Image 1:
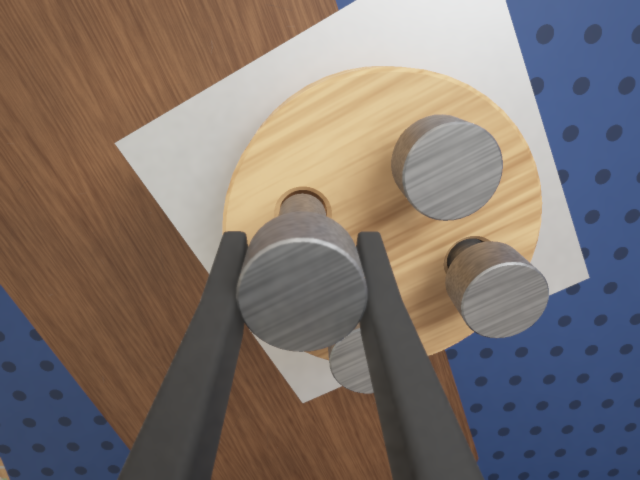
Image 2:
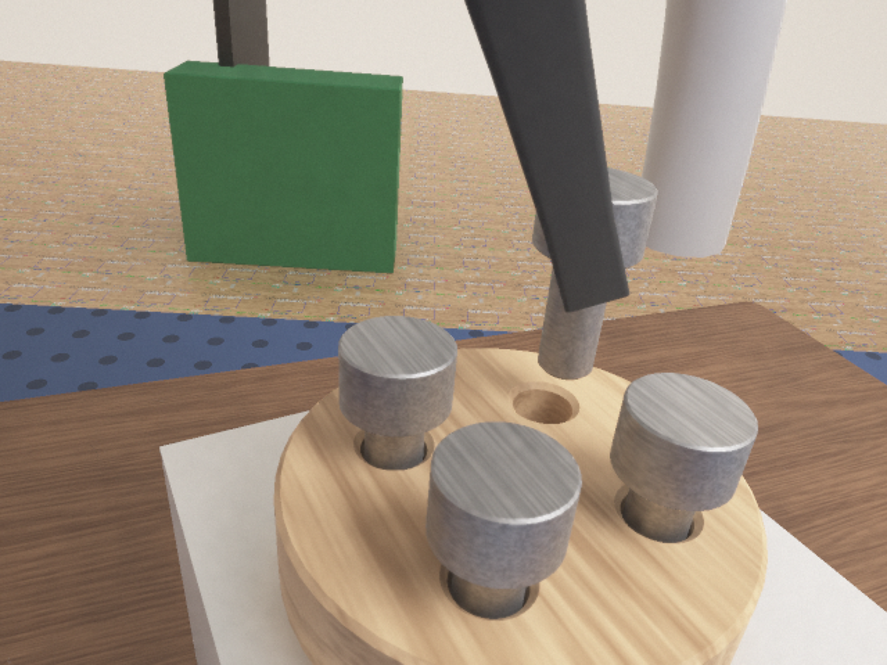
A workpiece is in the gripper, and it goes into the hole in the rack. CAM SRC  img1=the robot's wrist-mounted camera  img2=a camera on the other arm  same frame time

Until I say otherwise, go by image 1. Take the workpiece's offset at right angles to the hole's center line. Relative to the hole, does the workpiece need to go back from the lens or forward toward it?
Back from the lens, 3.5 mm.
